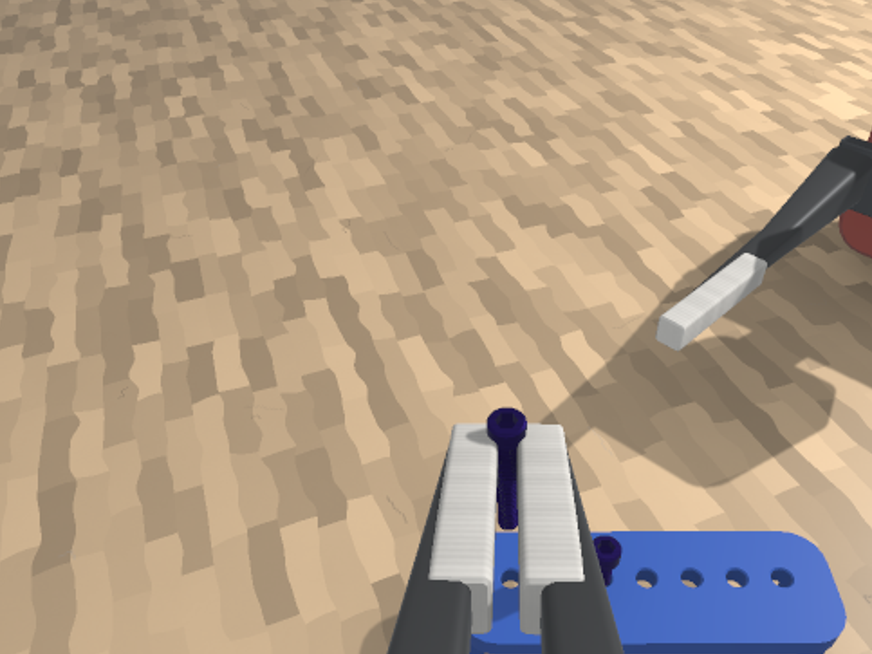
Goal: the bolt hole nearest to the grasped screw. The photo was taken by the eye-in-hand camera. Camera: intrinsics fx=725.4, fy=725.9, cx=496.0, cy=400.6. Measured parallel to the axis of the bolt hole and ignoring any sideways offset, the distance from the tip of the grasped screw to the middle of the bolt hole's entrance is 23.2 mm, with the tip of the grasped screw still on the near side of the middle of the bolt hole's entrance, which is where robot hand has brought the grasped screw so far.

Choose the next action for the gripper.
Swing the grasped screw's tail end 3 deg to the far side, pivoting on its tip. Shift the grasped screw 1 mm right and 3 mm to the far side. Then push it straight in.
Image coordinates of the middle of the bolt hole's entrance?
[510, 578]
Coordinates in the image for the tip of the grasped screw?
[508, 522]
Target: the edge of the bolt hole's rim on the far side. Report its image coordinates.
[510, 569]
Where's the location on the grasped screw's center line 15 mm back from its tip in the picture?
[507, 472]
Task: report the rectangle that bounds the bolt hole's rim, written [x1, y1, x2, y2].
[500, 569, 520, 586]
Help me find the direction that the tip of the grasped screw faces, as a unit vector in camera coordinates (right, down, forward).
[0.02, 0.68, 0.74]
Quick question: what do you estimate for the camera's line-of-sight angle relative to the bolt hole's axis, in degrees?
32 deg
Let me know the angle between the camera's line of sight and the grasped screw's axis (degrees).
33 deg
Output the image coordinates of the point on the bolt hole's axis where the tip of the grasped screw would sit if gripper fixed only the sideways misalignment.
[511, 508]
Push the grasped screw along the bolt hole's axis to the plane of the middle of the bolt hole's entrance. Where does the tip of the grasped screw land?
[507, 590]
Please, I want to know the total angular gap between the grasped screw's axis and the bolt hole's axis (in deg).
4 deg
